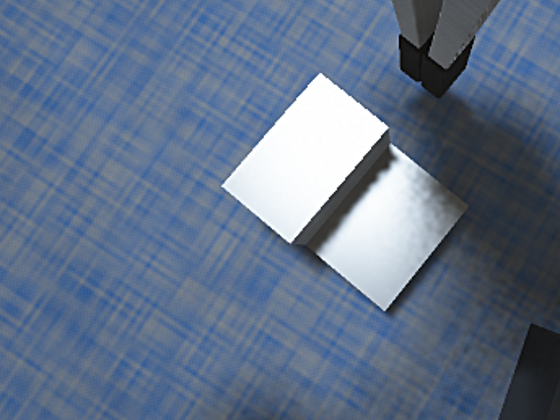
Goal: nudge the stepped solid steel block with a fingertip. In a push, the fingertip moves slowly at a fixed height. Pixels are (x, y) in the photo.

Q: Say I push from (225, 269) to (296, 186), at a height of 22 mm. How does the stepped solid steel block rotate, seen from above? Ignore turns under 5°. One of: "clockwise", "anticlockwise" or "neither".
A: clockwise
